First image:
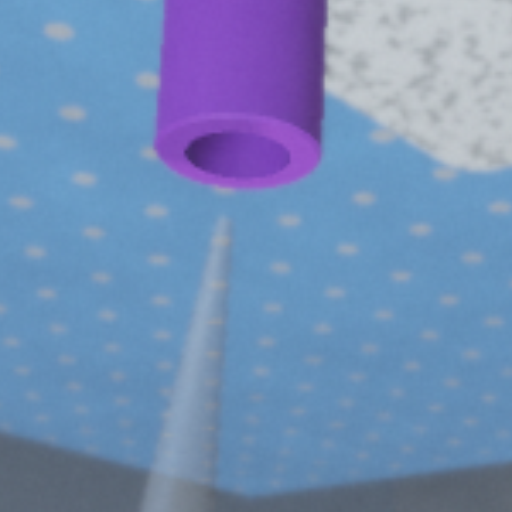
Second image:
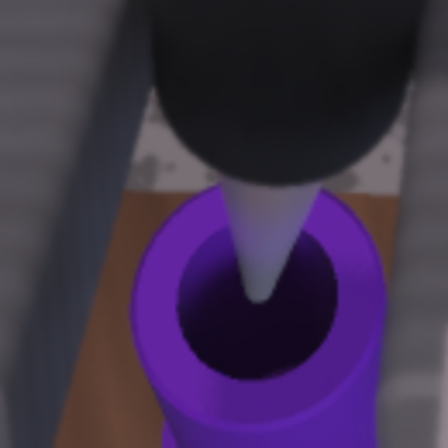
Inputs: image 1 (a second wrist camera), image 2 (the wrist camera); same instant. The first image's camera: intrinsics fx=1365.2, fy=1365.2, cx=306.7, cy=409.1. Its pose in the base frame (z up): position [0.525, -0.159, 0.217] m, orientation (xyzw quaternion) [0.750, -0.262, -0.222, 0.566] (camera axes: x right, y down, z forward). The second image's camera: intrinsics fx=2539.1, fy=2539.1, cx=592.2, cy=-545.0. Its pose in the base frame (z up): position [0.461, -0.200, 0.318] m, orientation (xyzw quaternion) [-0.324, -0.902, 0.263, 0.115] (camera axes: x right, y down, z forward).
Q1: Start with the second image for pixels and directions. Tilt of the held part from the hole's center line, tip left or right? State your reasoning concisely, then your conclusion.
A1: Tip at (258, 288)
30 mm back along its center line: (276, 114)
If it were straight, that would be at (212, 114)
The difference has a component of 62.5 px right
At about 21.51 px/mm, that's 62.5 / 21.51 = 2.9 mm
Its tail end leans asin(2.9 / 30) = 6° that way, so its tip points left
Answer: Left

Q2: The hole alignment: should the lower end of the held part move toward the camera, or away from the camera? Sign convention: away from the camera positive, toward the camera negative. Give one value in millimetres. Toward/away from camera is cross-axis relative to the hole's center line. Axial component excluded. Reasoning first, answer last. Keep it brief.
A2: The second image: tip at (258, 288), hole at (257, 297)
The first image: tip at (226, 220), hole at (237, 156)
Let g be the gap along the axis, d the offset away from the second image's camera, and s the offset to the right in the second image
s ≈ 0.2 mm
In the second image it looks 0.5 mm out along the axis: 0.27 g + 0.96 d = 0.5
In the first image it looks 5.7 mm out along the axis: 0.9 g + 0.4 d + 0.17 s = 5.7
Solving: g = 6.9 mm, d = -1.4 mm
Answer: 1.4

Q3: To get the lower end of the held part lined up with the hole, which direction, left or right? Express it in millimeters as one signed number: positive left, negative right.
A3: 0.2
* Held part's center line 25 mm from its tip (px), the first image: (180, 495)
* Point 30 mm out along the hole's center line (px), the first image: (220, 479)
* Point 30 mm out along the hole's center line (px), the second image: (213, 135)
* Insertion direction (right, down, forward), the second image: [-0.04, 0.55, 0.84]
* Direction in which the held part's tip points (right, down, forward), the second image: [-0.14, 0.55, 0.83]
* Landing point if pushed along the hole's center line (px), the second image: (266, 319)
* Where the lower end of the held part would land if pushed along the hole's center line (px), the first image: (230, 149)
